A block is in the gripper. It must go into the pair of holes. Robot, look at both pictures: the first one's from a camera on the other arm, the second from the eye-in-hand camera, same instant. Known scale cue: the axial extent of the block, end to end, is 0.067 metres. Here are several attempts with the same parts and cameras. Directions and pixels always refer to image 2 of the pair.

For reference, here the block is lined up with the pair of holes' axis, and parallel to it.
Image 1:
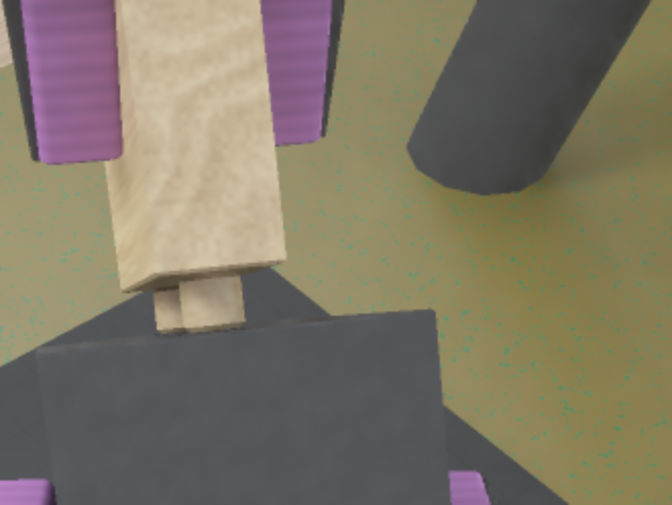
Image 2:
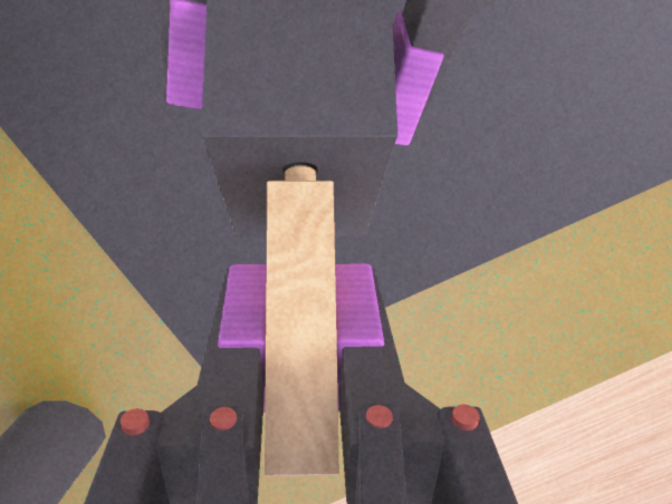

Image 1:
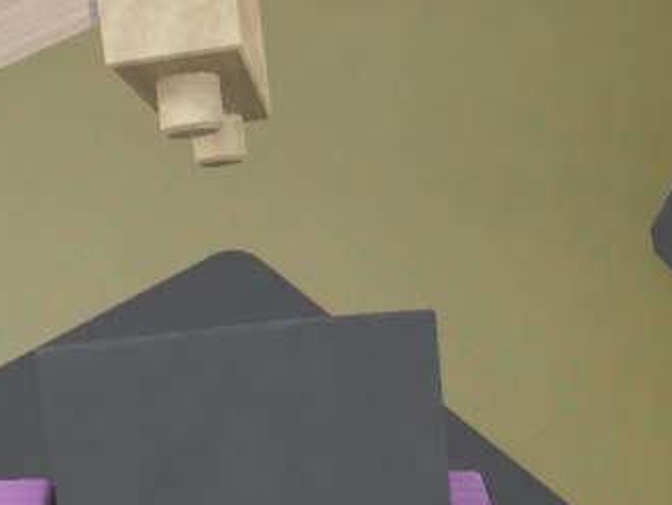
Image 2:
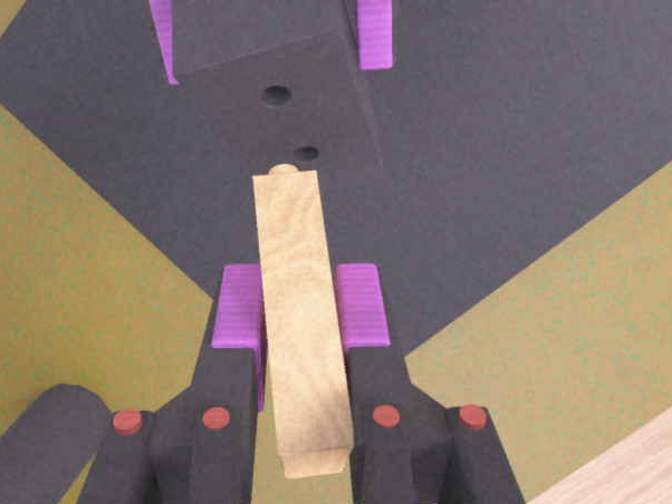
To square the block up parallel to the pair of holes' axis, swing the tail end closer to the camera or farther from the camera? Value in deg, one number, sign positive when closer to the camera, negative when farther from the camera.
0
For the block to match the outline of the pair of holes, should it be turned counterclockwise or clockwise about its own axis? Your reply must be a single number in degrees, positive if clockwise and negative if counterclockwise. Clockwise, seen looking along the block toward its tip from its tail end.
-16
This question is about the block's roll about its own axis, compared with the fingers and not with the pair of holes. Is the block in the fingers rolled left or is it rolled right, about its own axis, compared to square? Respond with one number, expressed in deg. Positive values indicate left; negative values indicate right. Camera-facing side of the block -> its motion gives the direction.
0
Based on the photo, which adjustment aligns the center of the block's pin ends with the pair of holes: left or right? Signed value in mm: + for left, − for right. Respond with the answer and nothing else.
-4
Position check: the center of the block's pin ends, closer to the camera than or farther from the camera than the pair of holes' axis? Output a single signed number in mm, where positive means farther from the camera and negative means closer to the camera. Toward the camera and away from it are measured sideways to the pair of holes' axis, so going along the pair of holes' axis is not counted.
+1
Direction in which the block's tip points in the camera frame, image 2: [-0.12, -0.90, 0.41]
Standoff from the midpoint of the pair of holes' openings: 22 mm

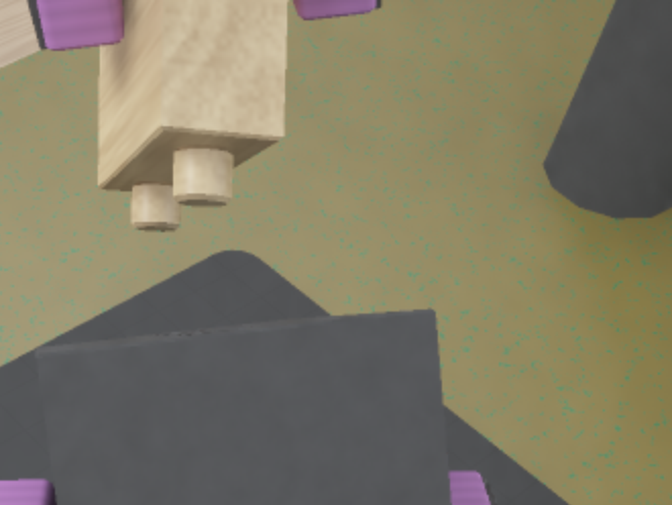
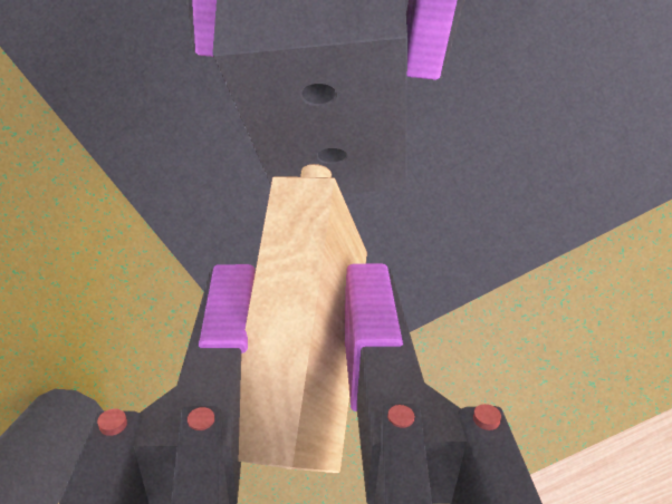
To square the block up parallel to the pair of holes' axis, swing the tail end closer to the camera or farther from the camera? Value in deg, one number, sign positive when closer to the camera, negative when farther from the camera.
+2
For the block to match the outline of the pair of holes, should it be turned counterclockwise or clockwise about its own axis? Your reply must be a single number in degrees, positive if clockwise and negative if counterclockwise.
+5
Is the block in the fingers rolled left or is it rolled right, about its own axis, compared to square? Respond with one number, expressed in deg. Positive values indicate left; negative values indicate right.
+15
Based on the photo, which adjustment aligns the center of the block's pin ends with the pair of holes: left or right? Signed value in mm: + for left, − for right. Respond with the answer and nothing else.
+1
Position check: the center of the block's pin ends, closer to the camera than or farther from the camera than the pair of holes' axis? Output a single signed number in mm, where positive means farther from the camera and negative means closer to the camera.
+8
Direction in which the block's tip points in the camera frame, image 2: [0.14, -0.94, 0.31]
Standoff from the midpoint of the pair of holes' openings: 15 mm

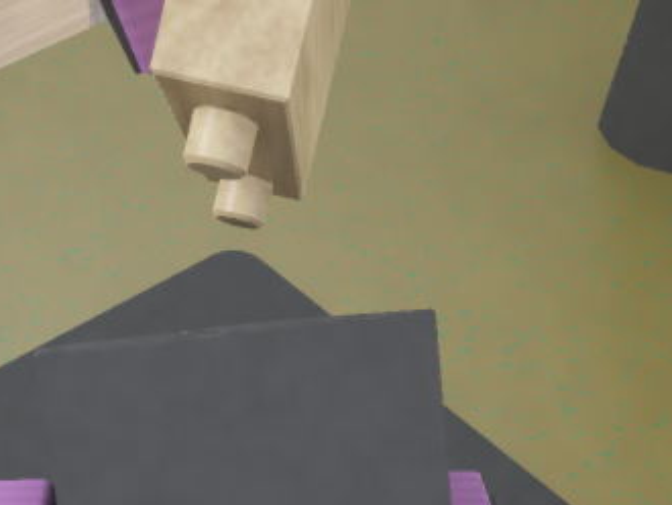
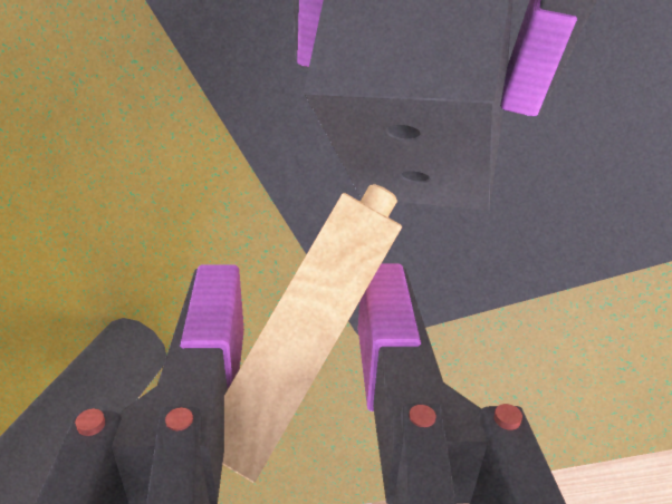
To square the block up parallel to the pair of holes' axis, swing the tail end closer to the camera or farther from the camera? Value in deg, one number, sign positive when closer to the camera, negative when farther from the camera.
+6
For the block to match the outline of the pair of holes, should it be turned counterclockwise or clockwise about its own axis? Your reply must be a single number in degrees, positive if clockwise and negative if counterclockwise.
-16
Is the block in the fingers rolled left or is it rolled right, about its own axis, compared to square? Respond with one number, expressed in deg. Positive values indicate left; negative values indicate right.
+3
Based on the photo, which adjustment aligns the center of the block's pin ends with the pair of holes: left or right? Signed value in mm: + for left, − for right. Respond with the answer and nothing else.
-6
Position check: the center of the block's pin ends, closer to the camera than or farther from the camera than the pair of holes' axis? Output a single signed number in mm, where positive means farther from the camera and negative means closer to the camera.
-5
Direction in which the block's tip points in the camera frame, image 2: [0.50, -0.86, 0.06]
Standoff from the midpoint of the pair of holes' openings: 15 mm

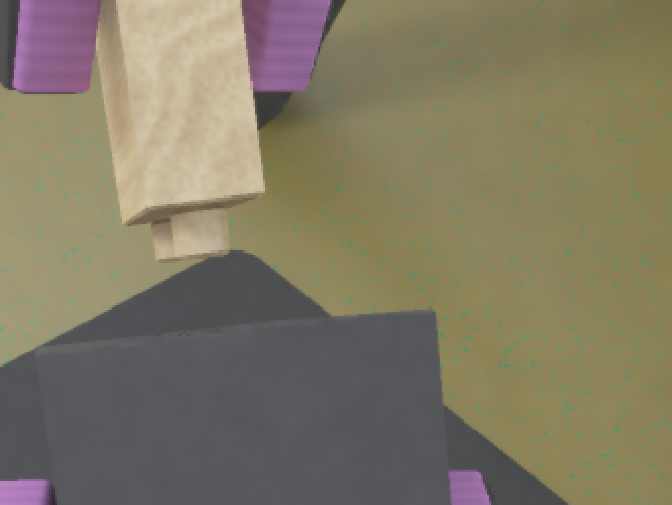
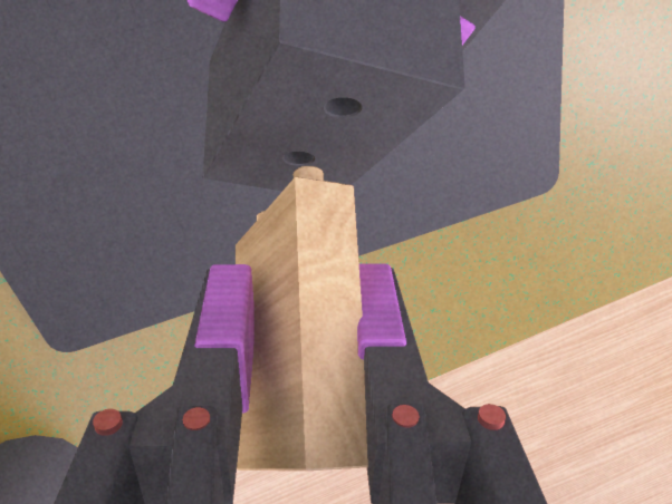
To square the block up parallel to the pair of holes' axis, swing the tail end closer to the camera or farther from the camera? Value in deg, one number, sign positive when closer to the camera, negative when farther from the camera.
-2
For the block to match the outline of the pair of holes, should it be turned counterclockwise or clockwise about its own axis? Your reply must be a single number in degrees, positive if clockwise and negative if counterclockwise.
-1
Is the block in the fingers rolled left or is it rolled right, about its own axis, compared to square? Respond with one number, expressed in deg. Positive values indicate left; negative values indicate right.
-22
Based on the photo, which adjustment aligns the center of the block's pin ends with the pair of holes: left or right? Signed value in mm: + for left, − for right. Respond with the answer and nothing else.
-8
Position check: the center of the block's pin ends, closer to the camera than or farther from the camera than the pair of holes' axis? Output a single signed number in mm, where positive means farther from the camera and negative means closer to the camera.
+13
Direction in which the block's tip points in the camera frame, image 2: [-0.05, -0.95, 0.30]
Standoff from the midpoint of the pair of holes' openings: 10 mm

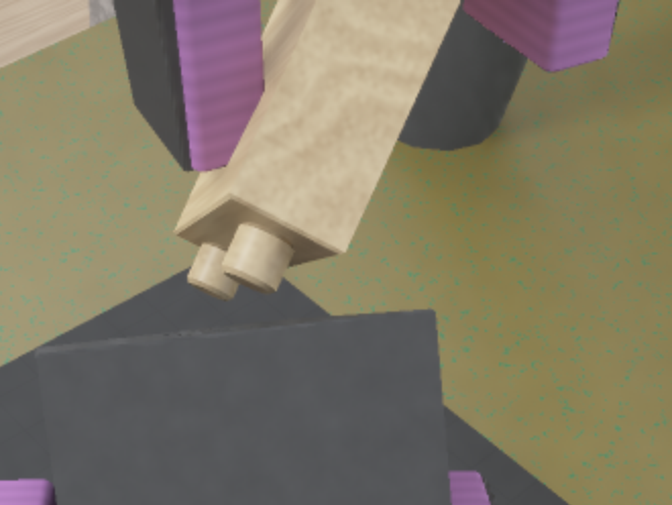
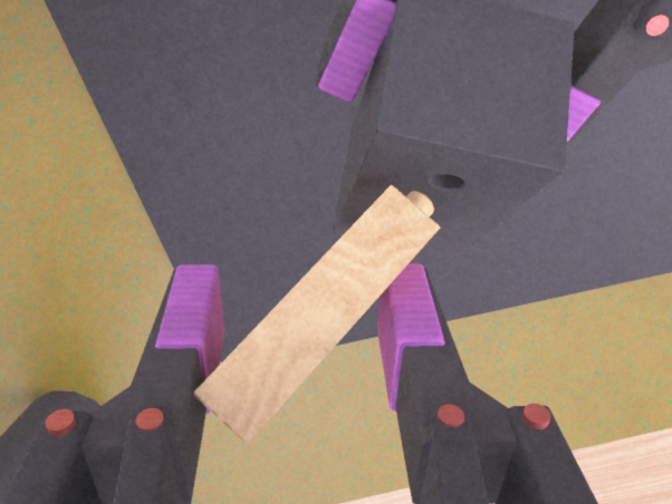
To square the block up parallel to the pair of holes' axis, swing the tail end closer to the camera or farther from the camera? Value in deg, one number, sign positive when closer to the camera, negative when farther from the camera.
-8
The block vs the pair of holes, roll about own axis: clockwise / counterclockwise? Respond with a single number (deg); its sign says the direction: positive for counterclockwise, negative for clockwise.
0
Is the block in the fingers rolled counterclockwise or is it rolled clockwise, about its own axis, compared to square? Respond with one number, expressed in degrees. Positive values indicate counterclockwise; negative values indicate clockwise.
-7
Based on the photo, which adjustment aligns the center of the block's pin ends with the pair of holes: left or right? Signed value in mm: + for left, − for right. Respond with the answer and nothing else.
-5
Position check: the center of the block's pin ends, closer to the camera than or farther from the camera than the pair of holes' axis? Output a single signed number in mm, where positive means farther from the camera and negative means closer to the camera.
+1
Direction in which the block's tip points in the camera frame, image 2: [0.66, -0.70, 0.28]
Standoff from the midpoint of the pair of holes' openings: 5 mm
